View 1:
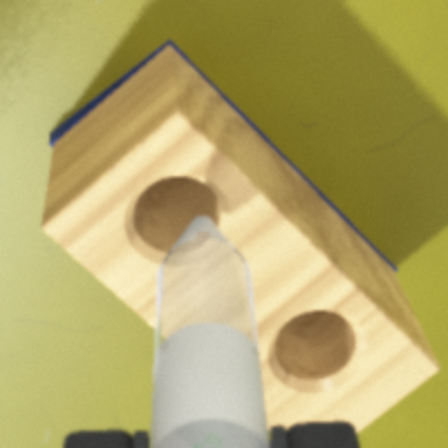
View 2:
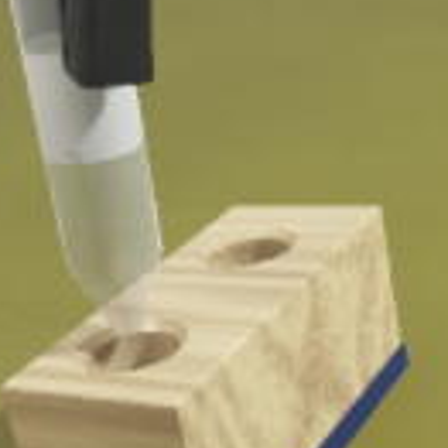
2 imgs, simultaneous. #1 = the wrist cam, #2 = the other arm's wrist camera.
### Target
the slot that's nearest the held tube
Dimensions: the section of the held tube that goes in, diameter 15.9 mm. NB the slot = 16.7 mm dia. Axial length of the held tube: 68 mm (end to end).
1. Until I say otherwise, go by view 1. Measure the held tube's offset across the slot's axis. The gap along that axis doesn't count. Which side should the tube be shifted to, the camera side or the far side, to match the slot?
The camera side, 2 mm.
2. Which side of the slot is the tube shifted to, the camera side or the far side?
The far side, 2 mm.
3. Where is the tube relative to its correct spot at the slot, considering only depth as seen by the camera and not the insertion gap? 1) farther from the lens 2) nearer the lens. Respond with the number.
1
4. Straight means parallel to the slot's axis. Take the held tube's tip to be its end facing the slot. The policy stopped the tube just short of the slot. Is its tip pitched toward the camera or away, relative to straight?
Its tip is pitched toward the camera.
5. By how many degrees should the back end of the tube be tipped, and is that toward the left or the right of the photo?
4°, toward the right.
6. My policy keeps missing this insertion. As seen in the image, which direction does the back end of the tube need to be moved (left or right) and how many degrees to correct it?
Right, 4 degrees
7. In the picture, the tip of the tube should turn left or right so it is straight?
left
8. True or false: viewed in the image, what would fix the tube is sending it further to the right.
False
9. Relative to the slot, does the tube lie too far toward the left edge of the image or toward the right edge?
It lies too far toward the right edge.
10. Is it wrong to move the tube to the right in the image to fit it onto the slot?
Yes
